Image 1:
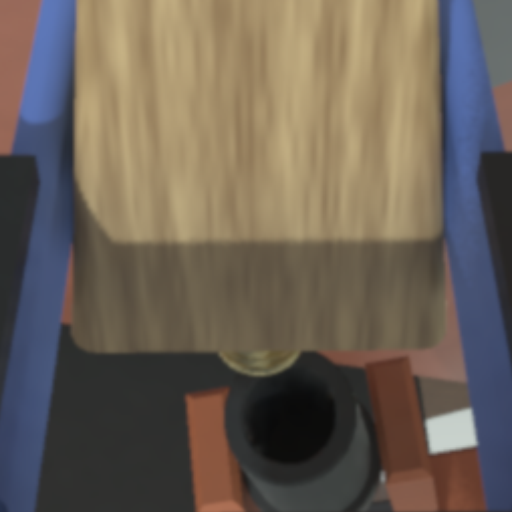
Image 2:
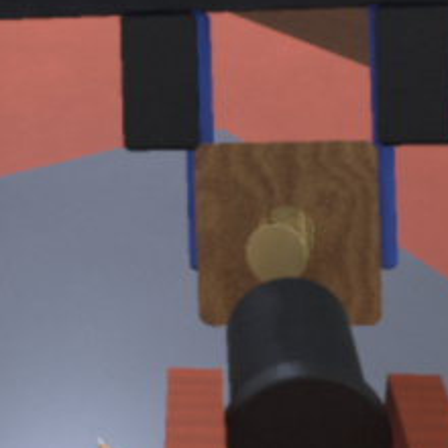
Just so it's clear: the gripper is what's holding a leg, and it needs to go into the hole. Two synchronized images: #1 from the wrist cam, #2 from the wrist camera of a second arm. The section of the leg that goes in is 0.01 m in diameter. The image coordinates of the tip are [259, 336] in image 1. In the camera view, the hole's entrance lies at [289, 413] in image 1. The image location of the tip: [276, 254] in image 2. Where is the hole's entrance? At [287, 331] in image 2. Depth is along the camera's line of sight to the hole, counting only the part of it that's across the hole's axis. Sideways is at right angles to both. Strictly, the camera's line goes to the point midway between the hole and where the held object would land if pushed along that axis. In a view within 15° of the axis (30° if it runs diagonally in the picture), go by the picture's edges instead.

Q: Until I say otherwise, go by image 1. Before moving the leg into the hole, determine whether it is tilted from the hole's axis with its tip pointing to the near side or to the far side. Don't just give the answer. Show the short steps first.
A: Tip at [259, 336]
30 mm back along its center line: [258, 142]
If it were straight, that would be at [208, 232]
The difference has a component of 63.3 px to the far side
At about 10.27 px/mm, that's 63.3 / 10.27 = 6.2 mm
Its tail end leans asin(6.2 / 30) = 12° that way, so its tip points to the near side
=> near side
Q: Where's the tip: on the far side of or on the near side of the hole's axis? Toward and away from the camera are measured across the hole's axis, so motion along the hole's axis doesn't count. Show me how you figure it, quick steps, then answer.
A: Image 1: tip at [259, 336], hole at [289, 413]
Image 2: tip at [276, 254], hole at [287, 331]
Let g be the gap along the axis, d the offset away from image 1's camera, and s the offset to the right in image 1
s ≈ 0.9 mm
In image 1 it looks 8.3 mm out along the axis: 0.27 g + 0.96 d - 0.01 s = 8.3
In image 2 it looks 11.8 mm out along the axis: 0.51 g - 0.73 d - 0.44 s = 11.8
Solving: g = 25.9 mm, d = 1.4 mm
=> far side
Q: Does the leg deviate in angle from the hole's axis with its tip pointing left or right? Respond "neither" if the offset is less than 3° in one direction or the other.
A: left
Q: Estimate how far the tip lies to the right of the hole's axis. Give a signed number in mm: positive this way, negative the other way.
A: +0.9
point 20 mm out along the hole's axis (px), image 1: [265, 368]
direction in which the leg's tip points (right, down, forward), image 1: [0.00, 0.79, 0.62]
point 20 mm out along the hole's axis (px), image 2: [277, 262]
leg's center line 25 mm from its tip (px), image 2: [288, 231]
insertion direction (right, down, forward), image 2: [0.04, 0.28, -0.96]
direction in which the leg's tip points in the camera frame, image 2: [-0.12, -0.01, -0.99]
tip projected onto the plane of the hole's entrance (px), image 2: [289, 342]
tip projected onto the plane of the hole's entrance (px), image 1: [290, 399]
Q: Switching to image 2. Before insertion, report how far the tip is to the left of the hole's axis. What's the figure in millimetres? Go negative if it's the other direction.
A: 0.0
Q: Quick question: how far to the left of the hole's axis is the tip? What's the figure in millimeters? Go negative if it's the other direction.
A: 0.0
